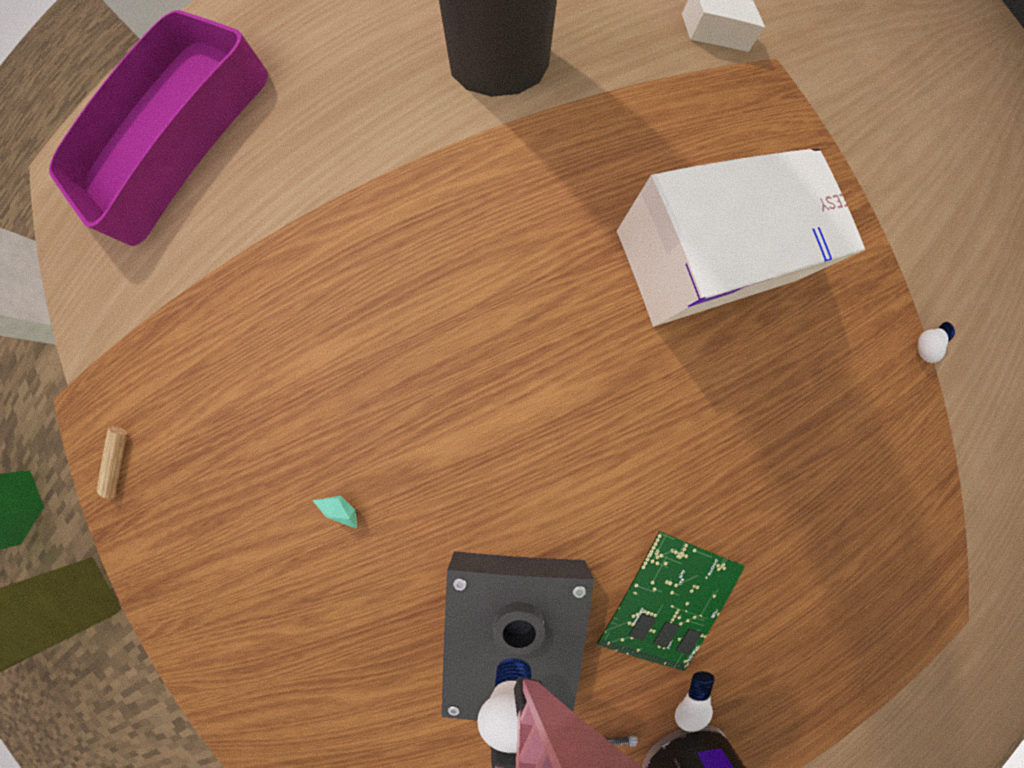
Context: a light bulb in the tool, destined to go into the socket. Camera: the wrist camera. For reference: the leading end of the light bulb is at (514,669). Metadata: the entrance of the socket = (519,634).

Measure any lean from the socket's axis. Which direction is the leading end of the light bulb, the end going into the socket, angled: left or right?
right
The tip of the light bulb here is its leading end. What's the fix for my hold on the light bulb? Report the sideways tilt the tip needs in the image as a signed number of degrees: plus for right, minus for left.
-3°
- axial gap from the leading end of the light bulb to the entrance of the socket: 25 mm
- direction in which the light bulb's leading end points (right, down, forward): [0.03, -0.12, 0.99]
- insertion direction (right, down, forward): [-0.01, 0.05, 1.00]
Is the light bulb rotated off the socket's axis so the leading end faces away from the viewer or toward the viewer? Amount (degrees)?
9° toward
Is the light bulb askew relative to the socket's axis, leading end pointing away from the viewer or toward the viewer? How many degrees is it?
9° toward
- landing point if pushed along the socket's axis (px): (513,635)
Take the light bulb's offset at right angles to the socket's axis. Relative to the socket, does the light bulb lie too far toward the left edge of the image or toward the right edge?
It lies too far toward the left edge.
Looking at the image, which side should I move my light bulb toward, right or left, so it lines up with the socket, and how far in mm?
Right, 2 mm
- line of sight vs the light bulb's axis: 43°
